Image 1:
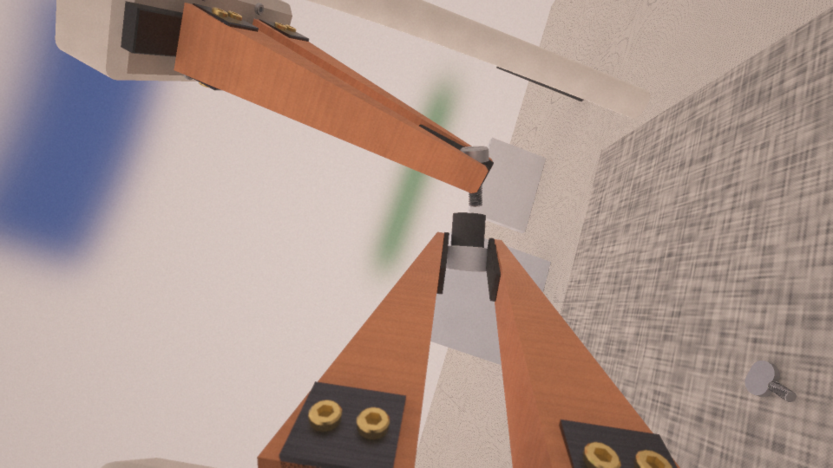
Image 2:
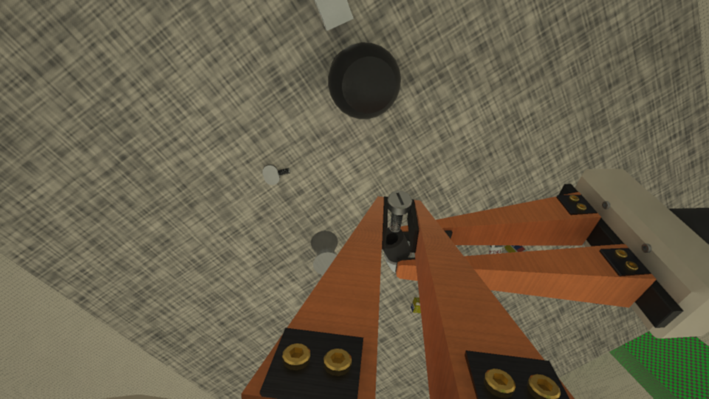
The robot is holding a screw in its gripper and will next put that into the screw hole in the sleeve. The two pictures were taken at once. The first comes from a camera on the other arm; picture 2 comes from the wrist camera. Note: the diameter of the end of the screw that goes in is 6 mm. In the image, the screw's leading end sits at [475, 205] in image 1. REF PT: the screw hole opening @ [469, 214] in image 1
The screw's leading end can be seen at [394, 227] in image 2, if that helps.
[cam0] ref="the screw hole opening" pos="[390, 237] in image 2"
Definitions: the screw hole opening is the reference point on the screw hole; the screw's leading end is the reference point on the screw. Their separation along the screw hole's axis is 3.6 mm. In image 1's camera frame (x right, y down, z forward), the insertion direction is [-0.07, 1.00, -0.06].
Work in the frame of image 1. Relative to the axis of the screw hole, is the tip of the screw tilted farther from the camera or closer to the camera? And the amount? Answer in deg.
23 deg farther
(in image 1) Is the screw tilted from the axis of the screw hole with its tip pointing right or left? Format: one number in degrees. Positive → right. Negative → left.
5
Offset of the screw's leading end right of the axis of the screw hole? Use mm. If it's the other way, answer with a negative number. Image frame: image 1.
2
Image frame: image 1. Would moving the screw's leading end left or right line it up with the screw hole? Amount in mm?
2 mm left
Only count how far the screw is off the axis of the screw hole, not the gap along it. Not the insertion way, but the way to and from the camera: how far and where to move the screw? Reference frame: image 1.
4 mm farther from the camera
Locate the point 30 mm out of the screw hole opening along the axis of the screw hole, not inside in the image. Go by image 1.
[473, 145]
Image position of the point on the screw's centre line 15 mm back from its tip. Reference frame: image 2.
[398, 210]
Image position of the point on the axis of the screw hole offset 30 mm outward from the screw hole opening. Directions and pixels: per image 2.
[371, 201]
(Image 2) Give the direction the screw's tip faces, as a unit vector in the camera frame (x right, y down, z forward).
[-0.01, 0.64, 0.77]
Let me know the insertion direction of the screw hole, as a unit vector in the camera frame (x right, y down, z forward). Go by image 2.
[0.37, 0.64, 0.67]
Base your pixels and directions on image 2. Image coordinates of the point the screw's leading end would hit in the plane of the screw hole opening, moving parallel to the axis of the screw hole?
[396, 231]
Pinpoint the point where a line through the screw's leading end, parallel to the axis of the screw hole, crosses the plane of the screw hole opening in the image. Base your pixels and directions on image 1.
[475, 213]
